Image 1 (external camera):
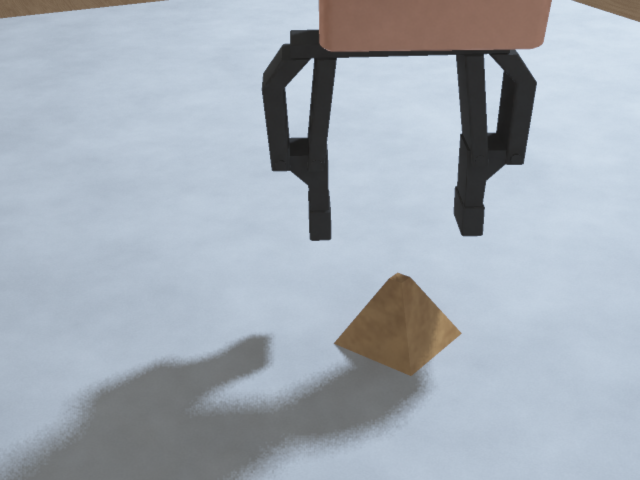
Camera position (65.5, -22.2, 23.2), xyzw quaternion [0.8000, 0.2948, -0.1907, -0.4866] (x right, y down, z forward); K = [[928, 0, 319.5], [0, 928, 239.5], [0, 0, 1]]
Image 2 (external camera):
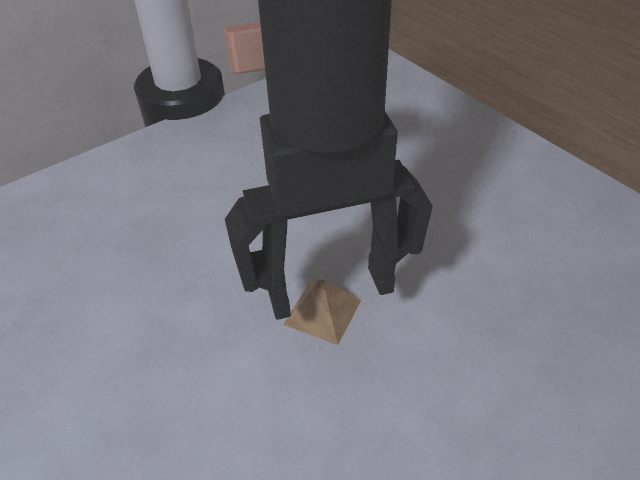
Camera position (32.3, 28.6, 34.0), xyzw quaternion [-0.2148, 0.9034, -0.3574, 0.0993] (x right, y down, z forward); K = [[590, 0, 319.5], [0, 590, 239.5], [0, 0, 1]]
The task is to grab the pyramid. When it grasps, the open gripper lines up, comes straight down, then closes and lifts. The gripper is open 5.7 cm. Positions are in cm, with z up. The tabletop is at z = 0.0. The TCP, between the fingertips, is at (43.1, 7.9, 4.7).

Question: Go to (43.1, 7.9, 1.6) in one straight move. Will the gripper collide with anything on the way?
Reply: No.
